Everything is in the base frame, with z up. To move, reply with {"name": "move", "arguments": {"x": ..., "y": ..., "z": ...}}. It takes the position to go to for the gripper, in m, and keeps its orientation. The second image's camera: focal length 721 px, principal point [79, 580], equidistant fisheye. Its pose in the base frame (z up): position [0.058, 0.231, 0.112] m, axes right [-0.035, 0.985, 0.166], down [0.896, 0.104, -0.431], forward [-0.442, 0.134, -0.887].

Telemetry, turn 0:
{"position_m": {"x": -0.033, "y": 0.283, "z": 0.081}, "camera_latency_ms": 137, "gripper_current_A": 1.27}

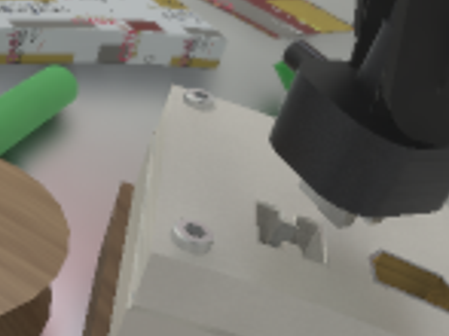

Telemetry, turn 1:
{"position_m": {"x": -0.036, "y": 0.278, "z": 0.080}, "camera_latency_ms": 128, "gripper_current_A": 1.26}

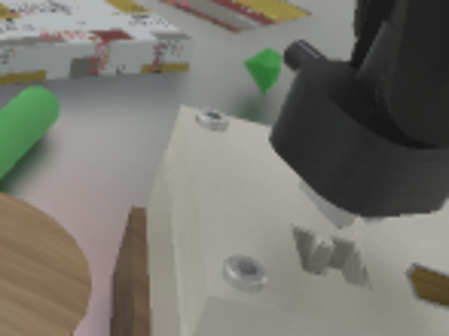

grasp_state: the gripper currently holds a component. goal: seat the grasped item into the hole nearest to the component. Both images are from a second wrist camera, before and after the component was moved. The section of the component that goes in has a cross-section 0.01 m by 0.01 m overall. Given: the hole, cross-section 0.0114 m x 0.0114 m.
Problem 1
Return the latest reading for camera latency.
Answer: 128 ms

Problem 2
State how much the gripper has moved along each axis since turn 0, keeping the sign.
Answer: {"x": -0.003, "y": -0.005, "z": -0.001}

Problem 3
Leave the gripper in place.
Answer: {"name": "move", "arguments": {"x": -0.036, "y": 0.278, "z": 0.080}}

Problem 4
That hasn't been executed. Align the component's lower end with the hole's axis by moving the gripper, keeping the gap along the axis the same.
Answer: {"name": "move", "arguments": {"x": -0.033, "y": 0.279, "z": 0.080}}
